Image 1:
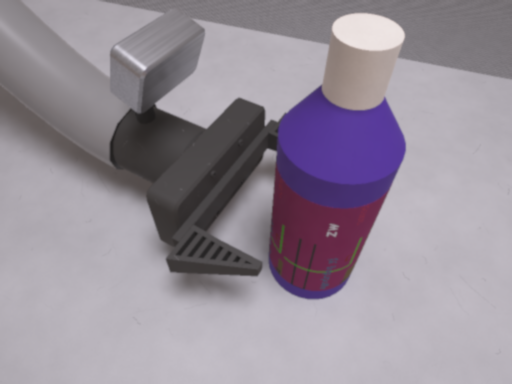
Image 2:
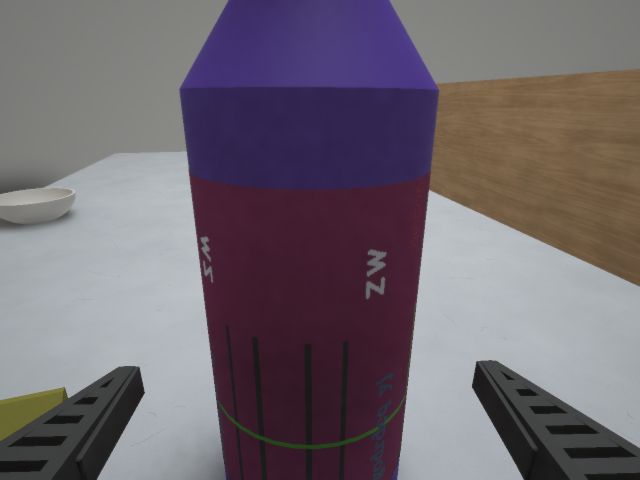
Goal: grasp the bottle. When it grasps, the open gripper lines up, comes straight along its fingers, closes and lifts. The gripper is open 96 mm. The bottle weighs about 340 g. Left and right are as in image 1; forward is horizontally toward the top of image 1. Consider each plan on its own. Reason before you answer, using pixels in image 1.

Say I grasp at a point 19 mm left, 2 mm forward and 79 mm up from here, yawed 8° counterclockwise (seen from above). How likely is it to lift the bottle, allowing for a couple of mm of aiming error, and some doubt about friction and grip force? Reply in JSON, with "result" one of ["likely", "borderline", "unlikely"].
Open fingertips: [238, 184] and [302, 69]
Their height above the table: 132 mm
Way in: clear.
Between the pads: nothing. They close 3 mm short of it.
Answer: {"result": "unlikely"}

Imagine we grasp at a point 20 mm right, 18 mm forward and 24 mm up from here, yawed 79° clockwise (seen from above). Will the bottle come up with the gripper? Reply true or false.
Open fingertips: [260, 150] and [403, 187]
Their height above the table: 77 mm
Way in: clear.
The fingers overlap it by 5 mm from their tips.
They only catch its edge, so the first finger pushes it aside.
Answer: false
